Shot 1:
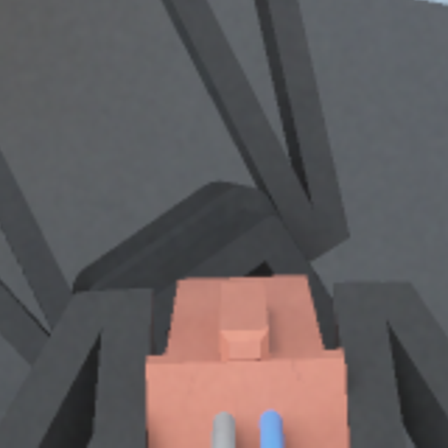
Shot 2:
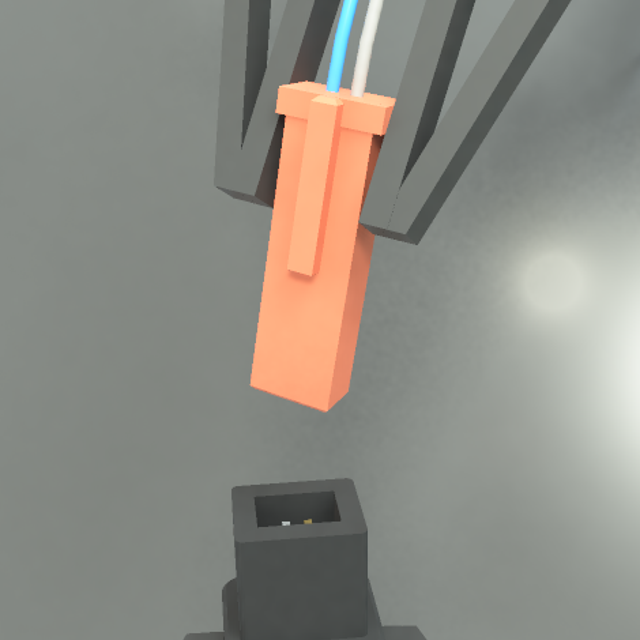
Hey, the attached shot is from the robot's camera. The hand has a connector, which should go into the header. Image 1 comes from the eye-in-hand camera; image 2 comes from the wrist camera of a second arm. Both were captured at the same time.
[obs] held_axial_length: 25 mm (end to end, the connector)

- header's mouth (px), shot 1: (237, 331)
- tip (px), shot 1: (243, 319)
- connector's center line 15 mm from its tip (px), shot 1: (245, 375)
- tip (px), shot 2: (298, 391)
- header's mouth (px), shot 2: (296, 508)
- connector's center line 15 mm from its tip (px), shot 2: (325, 220)
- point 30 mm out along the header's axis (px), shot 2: (285, 185)
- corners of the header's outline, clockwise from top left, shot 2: (254, 496), (333, 490), (341, 521), (257, 527)
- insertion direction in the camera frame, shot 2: [0.04, 0.94, 0.34]
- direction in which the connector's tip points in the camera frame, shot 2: [-0.12, 0.93, 0.34]
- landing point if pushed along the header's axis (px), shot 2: (303, 523)
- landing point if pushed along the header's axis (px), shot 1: (212, 299)
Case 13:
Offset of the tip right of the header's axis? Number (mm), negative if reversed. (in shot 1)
-1.6
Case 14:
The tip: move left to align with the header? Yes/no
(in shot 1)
no
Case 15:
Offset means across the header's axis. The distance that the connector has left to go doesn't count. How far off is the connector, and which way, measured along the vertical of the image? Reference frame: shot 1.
1.8 mm toward the top
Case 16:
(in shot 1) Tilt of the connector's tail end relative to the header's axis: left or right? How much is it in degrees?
8.3 degrees left
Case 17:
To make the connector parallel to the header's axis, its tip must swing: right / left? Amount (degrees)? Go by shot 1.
8.3 degrees left
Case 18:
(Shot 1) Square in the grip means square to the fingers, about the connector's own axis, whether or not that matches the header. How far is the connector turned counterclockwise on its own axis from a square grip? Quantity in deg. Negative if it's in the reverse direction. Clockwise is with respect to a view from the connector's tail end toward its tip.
0.0
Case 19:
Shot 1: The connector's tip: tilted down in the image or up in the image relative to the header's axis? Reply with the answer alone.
up
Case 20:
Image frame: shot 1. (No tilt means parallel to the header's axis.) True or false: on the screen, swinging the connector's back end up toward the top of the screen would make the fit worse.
False
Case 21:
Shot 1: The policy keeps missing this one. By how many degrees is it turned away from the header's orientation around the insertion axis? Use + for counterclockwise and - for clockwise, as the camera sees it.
-31.0°
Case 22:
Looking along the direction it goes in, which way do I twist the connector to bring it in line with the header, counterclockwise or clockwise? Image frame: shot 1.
Twist it 31.0° counterclockwise.
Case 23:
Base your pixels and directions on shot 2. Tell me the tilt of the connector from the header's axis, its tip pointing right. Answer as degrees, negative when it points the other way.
-9.4
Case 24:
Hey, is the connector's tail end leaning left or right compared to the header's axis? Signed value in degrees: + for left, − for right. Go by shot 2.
-9.4
